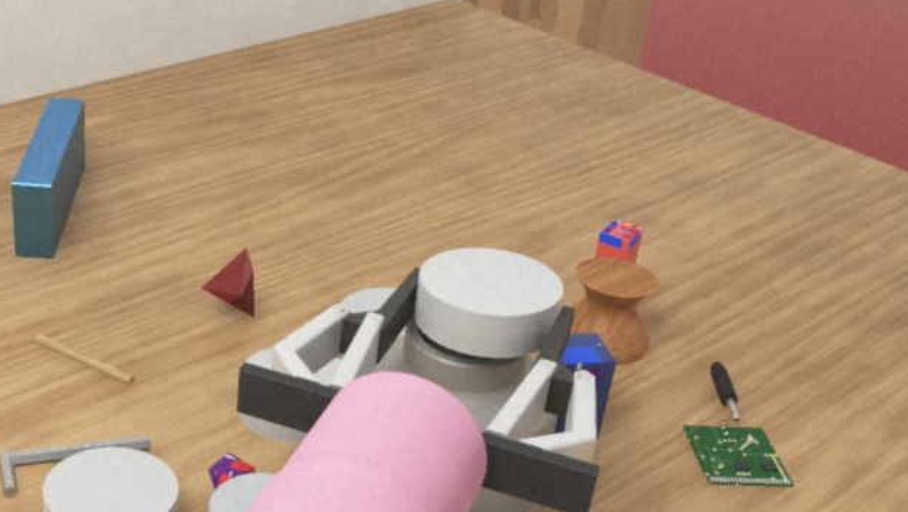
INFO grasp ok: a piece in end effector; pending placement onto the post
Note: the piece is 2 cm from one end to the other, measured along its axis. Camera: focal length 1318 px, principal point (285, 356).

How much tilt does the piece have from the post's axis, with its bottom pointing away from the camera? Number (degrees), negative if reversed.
-1
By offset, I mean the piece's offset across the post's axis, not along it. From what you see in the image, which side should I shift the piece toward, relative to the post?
The left
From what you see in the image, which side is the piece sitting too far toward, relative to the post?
The right
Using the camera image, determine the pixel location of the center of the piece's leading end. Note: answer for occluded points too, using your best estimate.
(485, 321)
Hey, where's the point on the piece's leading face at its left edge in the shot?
(415, 311)
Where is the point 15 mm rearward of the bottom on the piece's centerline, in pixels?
(489, 290)
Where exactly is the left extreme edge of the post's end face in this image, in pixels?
(409, 322)
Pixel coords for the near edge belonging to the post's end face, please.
(462, 363)
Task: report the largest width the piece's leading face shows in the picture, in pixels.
142 px
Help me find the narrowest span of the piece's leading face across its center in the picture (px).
68 px
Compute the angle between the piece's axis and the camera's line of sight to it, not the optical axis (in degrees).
61°
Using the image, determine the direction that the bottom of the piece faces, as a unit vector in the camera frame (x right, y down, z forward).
[-0.05, 0.85, 0.52]
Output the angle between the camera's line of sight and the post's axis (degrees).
59°
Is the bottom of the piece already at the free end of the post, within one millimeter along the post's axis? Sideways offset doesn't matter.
no
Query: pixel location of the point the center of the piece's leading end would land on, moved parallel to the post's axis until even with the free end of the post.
(482, 336)
